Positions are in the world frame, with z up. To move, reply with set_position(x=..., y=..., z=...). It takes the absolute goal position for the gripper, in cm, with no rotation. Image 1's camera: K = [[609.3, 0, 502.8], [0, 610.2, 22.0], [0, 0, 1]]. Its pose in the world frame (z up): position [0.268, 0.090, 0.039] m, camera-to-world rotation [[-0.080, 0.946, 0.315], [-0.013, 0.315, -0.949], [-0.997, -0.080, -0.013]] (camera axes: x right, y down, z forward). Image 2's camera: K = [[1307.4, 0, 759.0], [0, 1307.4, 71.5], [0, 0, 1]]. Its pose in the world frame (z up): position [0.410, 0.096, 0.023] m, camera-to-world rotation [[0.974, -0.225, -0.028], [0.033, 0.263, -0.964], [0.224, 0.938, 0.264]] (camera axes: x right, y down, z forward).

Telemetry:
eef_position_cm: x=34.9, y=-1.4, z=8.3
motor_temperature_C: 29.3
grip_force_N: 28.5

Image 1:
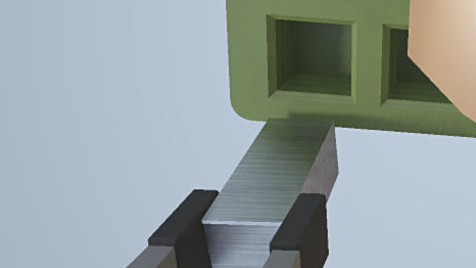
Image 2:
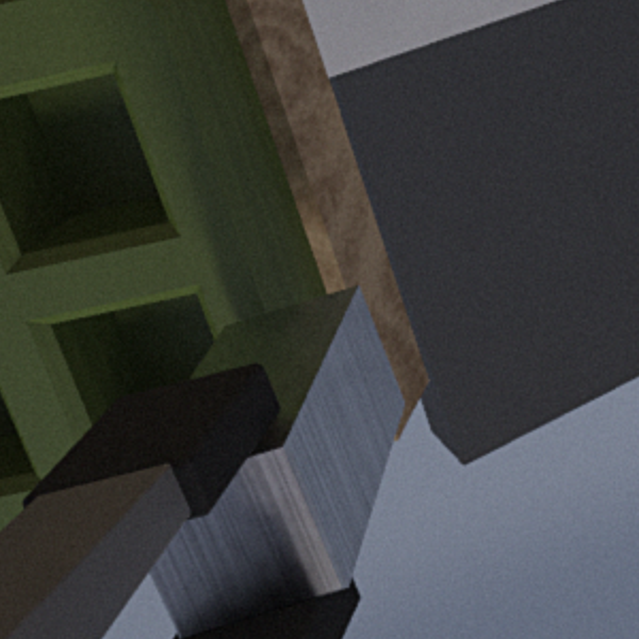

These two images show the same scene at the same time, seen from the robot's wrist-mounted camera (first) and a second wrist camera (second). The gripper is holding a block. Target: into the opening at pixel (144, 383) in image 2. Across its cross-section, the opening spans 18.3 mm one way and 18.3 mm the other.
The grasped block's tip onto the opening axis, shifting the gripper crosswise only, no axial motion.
set_position(x=32.7, y=-1.5, z=8.2)
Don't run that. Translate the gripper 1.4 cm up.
set_position(x=34.9, y=-1.4, z=9.7)
